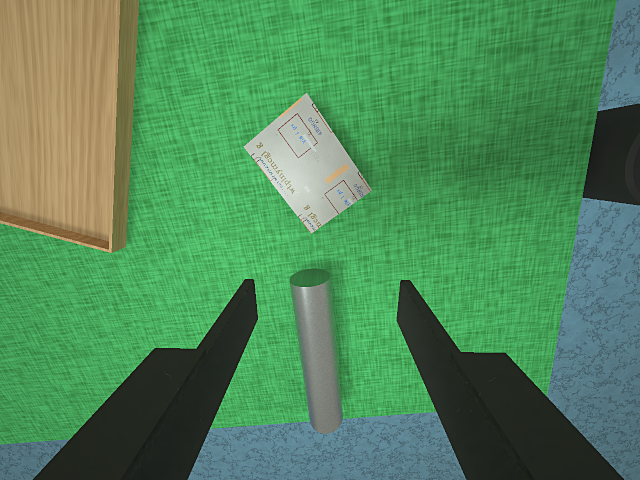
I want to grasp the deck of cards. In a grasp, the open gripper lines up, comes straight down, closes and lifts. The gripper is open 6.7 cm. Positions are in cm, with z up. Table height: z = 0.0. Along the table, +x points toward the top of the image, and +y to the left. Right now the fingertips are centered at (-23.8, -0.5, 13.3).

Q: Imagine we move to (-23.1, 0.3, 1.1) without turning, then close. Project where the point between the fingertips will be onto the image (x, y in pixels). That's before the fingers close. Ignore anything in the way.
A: (318, 223)

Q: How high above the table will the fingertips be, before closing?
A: 1.1 cm

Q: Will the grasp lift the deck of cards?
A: No.

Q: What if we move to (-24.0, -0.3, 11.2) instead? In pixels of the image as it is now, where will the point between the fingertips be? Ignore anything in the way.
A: (322, 282)

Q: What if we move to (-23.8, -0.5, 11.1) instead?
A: (326, 278)

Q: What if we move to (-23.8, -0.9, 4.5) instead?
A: (330, 242)

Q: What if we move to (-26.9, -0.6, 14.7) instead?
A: (326, 374)
